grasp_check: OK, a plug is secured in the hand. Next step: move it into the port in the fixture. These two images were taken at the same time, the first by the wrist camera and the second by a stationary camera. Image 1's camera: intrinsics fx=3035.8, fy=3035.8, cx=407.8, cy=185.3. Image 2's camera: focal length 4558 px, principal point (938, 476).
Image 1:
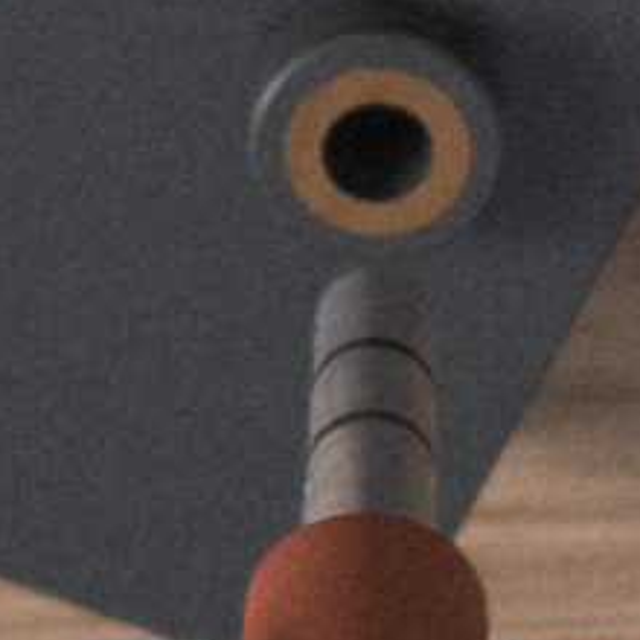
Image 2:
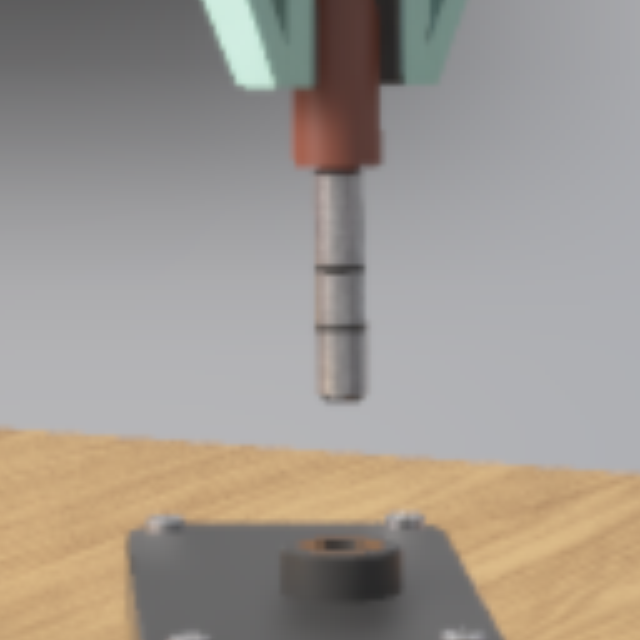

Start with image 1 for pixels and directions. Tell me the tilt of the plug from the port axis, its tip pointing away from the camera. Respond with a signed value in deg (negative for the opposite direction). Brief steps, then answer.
If it were straight, the plug would be seen about 30° from end-on
It's seen about 28° from end-on
Its tail end leans 30 - 28 = 2° toward the camera, so its tip points away from the camera
Final answer: +2

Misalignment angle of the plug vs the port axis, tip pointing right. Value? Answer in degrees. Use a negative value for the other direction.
0

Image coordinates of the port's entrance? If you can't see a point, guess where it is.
(377, 152)

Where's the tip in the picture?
(376, 311)

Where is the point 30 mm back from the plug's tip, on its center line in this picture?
(366, 616)

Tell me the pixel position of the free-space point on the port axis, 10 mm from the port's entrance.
(375, 232)

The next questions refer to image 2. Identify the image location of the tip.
(342, 401)

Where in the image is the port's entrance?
(341, 545)

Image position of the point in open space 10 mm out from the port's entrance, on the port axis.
(341, 468)

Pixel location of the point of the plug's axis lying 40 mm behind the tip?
(336, 86)

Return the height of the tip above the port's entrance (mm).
18.7 mm

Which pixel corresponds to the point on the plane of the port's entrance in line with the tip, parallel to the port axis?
(342, 545)

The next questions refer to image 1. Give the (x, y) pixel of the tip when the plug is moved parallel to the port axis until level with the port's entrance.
(380, 154)

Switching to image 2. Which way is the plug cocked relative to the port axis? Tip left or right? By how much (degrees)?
right, 1°

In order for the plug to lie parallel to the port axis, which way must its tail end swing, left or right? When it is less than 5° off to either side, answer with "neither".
neither
